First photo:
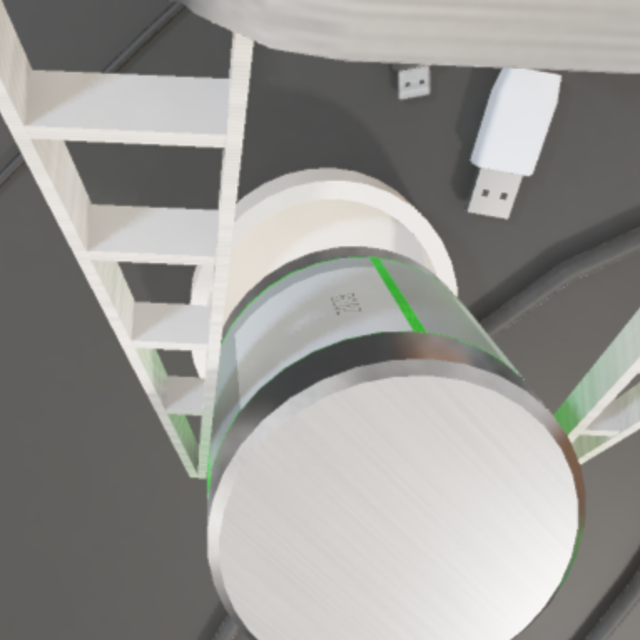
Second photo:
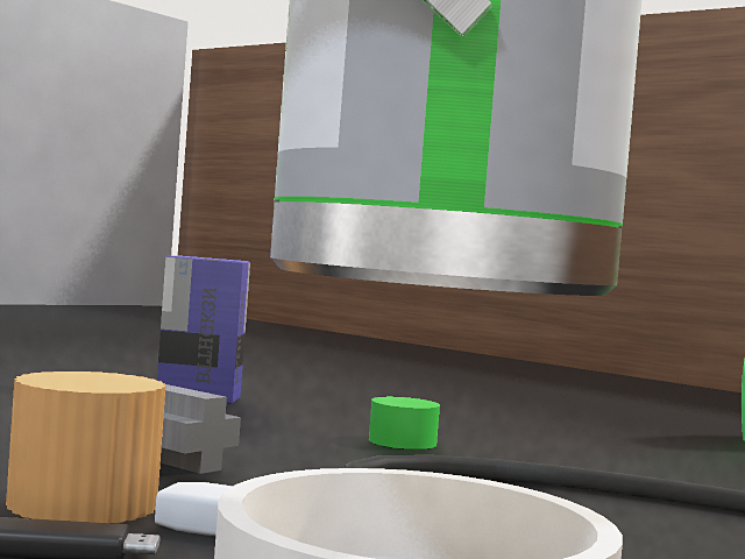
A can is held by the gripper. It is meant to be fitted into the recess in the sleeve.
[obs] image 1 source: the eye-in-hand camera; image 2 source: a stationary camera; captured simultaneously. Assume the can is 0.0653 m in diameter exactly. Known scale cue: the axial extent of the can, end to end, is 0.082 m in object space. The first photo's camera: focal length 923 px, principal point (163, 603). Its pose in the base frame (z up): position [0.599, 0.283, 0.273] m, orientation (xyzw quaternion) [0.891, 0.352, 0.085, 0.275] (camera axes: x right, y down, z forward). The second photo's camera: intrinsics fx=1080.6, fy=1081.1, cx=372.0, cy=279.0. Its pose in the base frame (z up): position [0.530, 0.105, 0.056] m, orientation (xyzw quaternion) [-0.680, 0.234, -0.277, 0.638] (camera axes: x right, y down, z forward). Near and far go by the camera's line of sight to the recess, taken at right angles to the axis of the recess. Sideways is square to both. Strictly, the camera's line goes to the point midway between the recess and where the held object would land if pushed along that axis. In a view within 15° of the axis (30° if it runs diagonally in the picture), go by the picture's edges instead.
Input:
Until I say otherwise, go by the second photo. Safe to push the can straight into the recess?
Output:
Yes. It's lined up and straight, so guide it straight in.
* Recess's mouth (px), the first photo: (321, 325)
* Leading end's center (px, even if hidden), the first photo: (339, 381)
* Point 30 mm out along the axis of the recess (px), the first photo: (333, 359)
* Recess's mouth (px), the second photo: (418, 512)
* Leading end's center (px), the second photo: (441, 281)
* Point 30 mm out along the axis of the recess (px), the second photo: (431, 356)
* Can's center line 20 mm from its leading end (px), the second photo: (449, 175)
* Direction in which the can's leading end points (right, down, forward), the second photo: [-0.08, 1.00, 0.03]
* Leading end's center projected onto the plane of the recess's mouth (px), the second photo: (422, 512)
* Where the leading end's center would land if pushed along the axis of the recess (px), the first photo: (321, 327)
